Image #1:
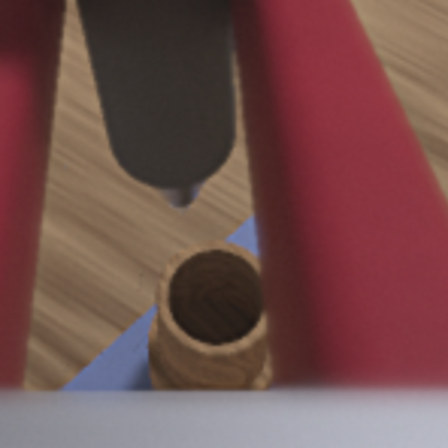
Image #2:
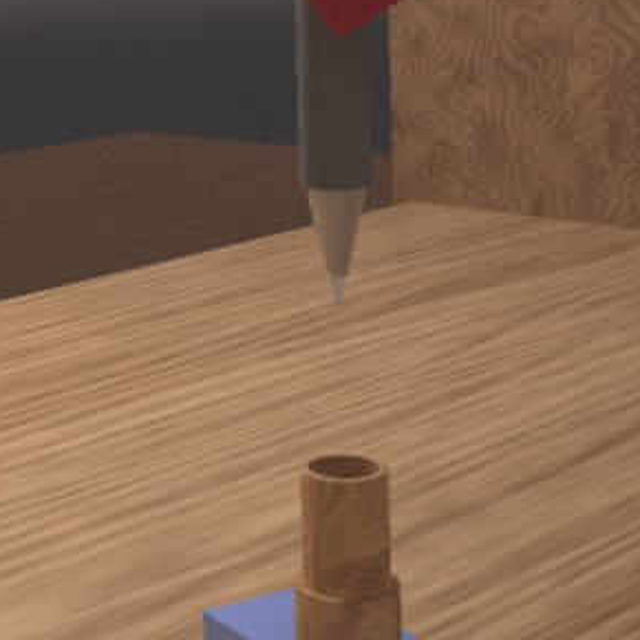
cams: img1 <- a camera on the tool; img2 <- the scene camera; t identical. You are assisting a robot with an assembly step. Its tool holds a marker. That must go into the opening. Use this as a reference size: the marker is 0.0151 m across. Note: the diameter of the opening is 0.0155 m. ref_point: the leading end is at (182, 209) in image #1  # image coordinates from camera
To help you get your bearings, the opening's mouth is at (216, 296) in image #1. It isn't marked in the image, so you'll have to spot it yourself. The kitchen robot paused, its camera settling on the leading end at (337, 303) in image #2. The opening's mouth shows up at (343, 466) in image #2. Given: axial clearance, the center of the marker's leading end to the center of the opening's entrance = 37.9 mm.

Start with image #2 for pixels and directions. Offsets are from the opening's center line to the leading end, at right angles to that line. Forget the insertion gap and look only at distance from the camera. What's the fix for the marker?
Move it away from the camera.

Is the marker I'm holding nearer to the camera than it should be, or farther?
It's nearer than it should be.

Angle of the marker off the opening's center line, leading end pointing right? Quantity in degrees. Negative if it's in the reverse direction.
-0.5

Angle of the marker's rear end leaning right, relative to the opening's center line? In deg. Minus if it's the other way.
0.5

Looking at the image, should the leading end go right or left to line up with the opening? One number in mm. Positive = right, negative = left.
0.4

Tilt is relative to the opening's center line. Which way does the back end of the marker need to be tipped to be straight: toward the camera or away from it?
The back end needs to be tipped away from the camera.

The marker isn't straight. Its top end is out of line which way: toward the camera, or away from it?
toward
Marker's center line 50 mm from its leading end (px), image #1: (159, 35)
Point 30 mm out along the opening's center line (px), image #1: (220, 229)
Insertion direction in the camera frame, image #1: [0.02, 0.51, 0.86]
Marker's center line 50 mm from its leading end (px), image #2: (334, 73)
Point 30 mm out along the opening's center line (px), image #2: (340, 333)
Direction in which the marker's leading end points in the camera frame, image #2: [0.05, 0.99, 0.16]
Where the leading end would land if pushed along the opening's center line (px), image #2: (342, 474)
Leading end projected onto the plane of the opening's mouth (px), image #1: (182, 297)
